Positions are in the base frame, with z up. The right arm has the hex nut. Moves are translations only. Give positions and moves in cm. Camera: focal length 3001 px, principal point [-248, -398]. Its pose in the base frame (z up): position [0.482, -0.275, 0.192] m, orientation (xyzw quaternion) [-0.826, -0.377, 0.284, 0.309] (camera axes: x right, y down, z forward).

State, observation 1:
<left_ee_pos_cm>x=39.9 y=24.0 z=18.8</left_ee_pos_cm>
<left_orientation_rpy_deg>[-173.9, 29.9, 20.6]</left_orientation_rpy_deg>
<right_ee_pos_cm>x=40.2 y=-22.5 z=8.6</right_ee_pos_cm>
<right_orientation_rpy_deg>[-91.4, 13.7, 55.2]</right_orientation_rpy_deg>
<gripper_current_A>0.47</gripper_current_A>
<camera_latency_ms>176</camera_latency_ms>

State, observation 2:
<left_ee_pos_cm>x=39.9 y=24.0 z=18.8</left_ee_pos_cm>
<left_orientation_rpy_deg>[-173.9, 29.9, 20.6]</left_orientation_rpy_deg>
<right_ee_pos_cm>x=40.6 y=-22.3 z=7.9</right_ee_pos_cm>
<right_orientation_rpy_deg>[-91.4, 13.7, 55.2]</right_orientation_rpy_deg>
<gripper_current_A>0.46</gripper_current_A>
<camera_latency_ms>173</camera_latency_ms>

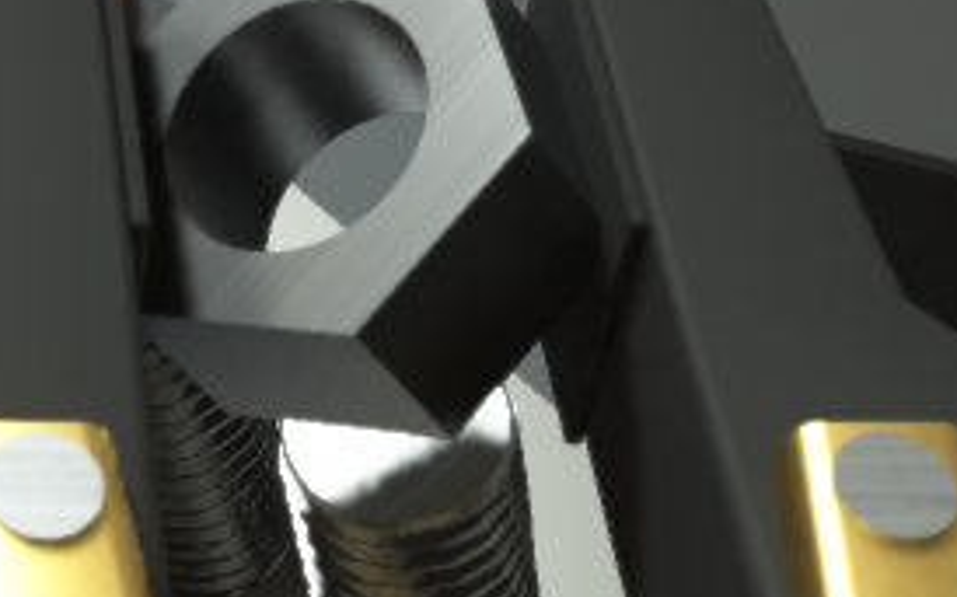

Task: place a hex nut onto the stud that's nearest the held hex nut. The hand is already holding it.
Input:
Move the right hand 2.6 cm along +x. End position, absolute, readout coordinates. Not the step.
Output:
x=43.2 y=-22.3 z=7.9

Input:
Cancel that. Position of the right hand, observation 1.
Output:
x=40.2 y=-22.5 z=8.6

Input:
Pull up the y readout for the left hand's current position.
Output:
24.0 cm

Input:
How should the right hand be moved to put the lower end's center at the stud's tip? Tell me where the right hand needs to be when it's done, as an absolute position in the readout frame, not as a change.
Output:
x=40.5 y=-22.4 z=6.3
